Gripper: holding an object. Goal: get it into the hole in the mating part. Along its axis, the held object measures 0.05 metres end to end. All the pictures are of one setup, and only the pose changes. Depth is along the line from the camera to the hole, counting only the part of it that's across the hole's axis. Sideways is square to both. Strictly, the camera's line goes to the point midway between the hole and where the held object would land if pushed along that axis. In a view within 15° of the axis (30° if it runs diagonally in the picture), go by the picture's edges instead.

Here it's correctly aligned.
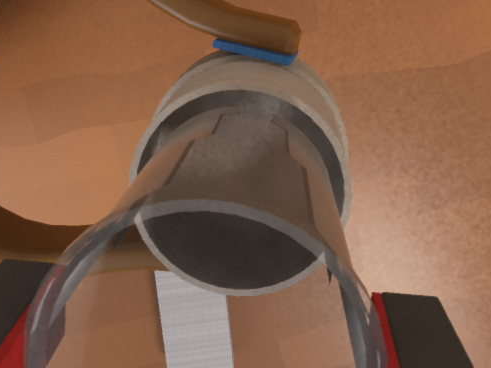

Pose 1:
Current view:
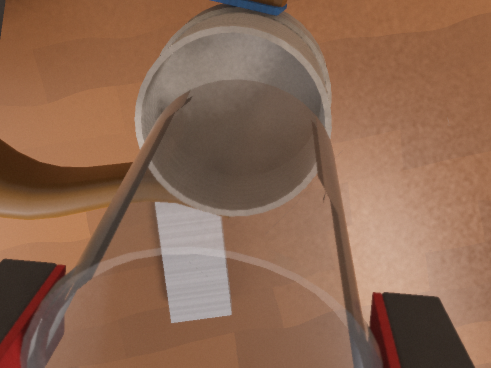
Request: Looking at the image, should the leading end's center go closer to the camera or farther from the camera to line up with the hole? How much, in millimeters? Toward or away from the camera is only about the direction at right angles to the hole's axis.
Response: Closer, 0.6 mm
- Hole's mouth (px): (232, 123)

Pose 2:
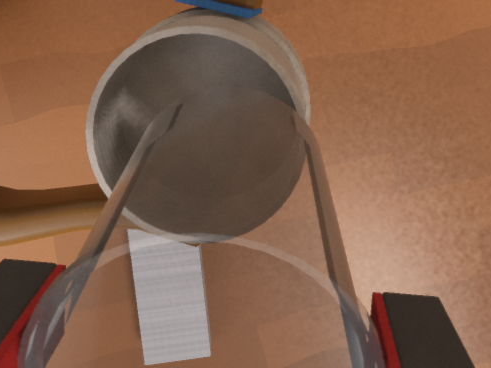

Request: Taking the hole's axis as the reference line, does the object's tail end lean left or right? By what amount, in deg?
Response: Right, 5.3 deg

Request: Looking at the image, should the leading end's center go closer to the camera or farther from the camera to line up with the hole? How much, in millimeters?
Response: Closer, 3.0 mm
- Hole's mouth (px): (195, 136)
